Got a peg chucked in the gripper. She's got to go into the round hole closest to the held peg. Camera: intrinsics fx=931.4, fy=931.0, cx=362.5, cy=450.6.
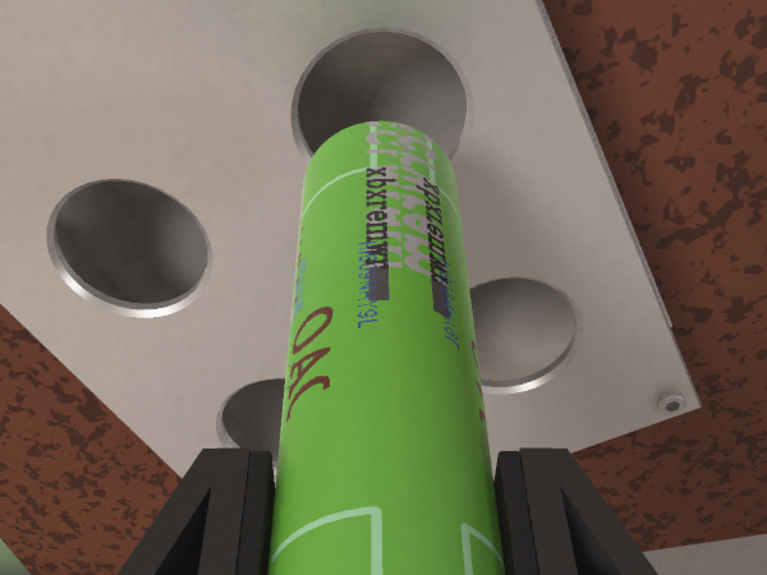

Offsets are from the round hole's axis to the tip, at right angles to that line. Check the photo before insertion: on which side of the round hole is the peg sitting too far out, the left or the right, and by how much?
The left, 1 mm

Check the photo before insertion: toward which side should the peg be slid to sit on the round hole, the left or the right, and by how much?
The right, 1 mm

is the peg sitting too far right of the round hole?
no

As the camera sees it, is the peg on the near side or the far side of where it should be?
the far side

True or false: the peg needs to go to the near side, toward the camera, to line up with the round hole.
True

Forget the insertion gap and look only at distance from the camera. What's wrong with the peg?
Too far from the camera.
